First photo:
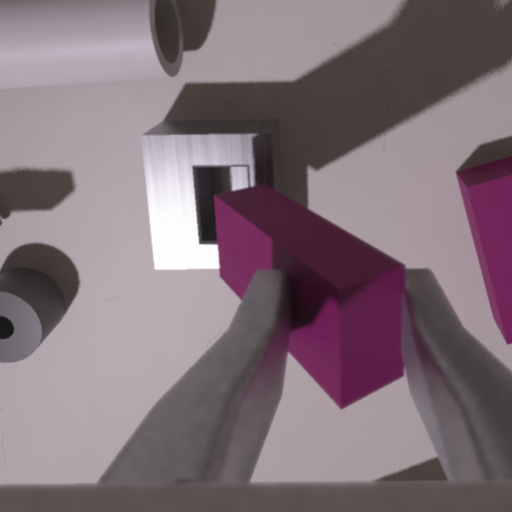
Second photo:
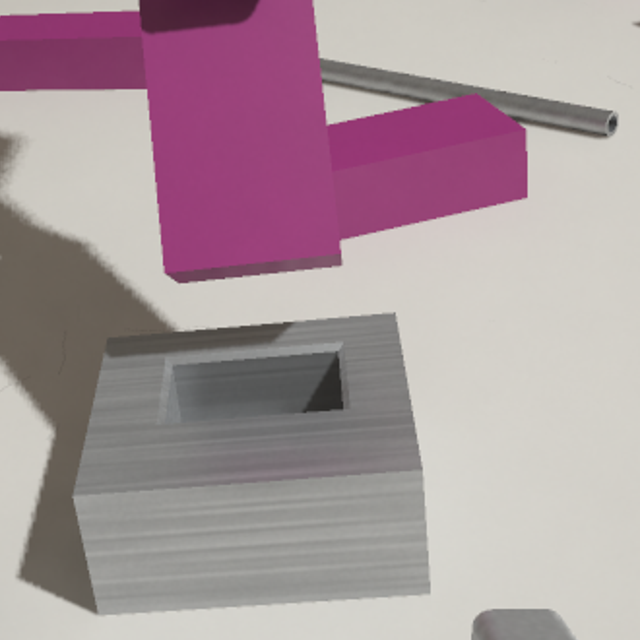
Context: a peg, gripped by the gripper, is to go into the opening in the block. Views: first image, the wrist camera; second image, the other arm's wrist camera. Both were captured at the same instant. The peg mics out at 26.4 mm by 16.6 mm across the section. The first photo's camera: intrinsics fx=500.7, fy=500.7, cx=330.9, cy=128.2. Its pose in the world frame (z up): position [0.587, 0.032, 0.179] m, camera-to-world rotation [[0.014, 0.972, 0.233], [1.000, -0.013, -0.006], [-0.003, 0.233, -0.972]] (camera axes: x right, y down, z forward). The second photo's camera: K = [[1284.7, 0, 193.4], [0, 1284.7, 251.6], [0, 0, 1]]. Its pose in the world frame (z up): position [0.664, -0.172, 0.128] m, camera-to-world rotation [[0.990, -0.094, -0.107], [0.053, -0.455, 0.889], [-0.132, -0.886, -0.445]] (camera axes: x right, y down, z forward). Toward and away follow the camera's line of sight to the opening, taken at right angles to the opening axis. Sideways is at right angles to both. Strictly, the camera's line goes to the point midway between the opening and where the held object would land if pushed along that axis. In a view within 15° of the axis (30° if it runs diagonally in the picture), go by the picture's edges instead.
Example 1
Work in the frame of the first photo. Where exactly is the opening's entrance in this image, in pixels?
(223, 205)
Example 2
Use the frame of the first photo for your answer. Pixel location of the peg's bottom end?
(242, 229)
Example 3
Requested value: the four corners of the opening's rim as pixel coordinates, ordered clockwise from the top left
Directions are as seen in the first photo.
(195, 168), (246, 167), (250, 241), (201, 242)
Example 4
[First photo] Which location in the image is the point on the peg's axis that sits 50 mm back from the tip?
(333, 303)
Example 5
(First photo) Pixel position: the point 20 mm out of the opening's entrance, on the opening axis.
(209, 231)
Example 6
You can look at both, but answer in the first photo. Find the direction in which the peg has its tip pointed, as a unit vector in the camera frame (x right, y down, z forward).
[-0.56, -0.17, 0.81]
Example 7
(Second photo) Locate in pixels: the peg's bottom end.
(256, 269)
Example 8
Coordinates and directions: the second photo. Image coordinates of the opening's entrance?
(253, 381)
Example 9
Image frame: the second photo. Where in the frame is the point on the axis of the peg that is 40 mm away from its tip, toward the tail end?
(230, 19)
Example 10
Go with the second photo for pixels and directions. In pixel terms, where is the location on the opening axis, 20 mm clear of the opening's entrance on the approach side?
(238, 266)
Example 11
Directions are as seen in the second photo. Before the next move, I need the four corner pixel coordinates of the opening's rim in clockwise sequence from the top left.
(171, 360), (337, 345), (343, 405), (163, 420)
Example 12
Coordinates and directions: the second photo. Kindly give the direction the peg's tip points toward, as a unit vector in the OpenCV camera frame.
[0.10, 0.99, -0.13]
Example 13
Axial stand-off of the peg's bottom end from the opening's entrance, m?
0.0147 m
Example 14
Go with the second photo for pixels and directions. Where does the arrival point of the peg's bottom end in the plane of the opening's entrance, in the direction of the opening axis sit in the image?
(266, 350)
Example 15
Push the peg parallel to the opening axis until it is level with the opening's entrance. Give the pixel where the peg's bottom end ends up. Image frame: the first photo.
(250, 211)
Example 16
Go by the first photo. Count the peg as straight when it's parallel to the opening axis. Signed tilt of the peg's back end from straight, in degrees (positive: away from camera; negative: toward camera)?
-18°
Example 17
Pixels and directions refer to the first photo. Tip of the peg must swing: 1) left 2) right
2
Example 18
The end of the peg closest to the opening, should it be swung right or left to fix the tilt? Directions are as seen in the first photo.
It should be swung right.
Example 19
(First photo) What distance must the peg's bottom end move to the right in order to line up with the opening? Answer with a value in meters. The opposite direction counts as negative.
-0.0088
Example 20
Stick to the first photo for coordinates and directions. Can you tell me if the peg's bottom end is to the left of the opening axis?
no
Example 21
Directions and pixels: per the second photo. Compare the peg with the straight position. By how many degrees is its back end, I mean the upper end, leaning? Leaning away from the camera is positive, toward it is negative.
+34°
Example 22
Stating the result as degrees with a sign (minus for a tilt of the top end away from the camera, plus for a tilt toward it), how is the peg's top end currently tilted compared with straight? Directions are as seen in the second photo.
-34°
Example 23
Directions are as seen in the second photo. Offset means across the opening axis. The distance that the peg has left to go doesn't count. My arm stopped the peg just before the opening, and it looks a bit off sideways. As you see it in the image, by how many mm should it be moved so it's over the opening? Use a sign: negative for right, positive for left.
+2.7 mm
